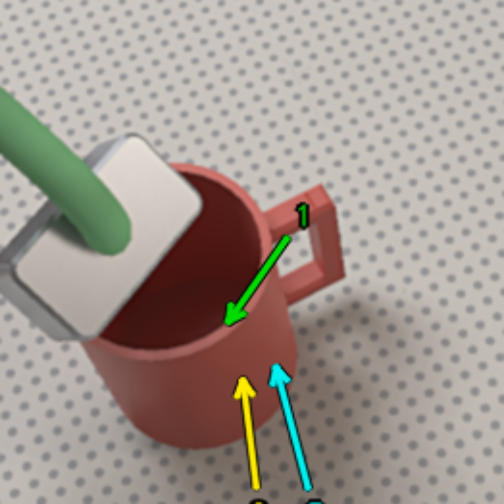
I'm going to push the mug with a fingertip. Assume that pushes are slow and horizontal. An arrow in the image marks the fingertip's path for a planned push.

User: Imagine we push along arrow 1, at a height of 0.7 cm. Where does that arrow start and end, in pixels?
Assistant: From (286, 238) to (228, 321)

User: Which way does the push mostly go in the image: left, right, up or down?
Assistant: down

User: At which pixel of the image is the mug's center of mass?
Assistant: (200, 313)

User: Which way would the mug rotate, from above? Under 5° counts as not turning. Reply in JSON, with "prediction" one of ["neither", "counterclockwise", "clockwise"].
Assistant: {"prediction": "neither"}
